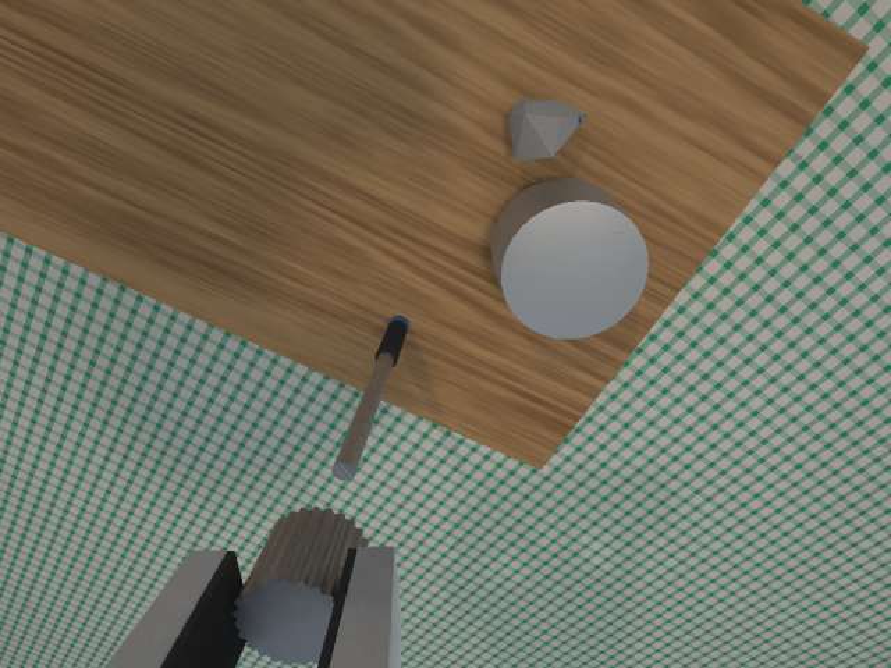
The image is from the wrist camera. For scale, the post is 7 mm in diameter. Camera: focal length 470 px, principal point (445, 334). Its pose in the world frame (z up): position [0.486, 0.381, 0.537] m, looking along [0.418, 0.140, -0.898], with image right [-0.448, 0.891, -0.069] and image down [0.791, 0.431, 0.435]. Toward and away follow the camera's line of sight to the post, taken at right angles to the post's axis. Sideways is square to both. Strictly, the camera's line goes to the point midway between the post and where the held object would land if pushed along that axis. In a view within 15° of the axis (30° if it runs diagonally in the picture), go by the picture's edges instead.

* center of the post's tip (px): (343, 471)
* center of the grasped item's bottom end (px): (320, 546)
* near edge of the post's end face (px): (346, 463)
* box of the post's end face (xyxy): [332, 462, 355, 480]
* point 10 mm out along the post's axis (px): (334, 497)
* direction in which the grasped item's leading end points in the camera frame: [0.04, -0.35, 0.94]
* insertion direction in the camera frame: [0.07, -0.44, 0.90]
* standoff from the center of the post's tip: 24 mm
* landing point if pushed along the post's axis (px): (345, 477)
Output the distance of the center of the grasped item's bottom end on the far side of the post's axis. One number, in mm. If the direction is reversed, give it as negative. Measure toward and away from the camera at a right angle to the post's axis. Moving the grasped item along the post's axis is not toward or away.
+2
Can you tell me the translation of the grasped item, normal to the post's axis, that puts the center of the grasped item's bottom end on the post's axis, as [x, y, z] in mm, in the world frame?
[-1.8, -1.3, 0.0]
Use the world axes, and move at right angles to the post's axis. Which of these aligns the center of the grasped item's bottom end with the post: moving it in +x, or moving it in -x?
-x
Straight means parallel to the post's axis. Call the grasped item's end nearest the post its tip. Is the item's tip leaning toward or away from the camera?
It's leaning away from the camera.
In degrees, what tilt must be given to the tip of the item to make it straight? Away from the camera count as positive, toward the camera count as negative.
-6°
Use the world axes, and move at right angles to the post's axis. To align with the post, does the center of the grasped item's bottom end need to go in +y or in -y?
-y
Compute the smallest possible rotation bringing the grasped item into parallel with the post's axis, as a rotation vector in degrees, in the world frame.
[-1, 6, 0]
